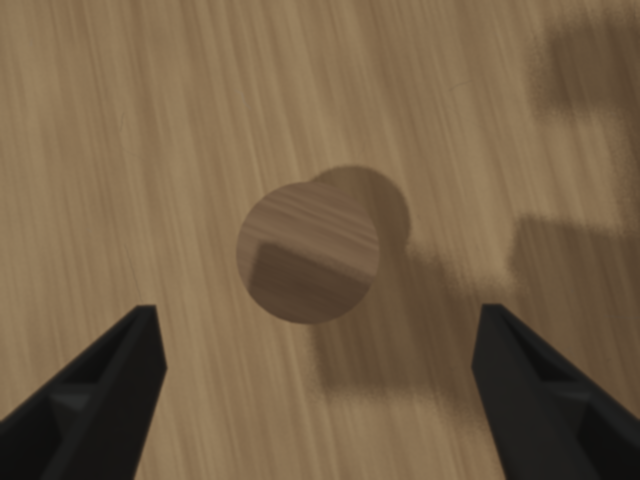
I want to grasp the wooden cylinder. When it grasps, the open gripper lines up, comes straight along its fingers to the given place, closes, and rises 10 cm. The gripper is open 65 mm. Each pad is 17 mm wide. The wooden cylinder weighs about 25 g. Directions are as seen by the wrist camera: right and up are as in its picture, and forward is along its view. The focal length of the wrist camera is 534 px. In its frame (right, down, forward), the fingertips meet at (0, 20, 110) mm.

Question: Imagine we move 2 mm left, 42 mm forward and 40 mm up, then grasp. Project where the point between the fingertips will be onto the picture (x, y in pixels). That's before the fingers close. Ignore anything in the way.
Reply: (311, 168)

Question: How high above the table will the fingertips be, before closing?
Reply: 34 mm

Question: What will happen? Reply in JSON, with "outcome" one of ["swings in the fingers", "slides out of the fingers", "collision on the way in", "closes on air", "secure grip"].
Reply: {"outcome": "slides out of the fingers"}

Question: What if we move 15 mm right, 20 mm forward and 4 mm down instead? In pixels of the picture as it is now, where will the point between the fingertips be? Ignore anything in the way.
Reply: (379, 336)
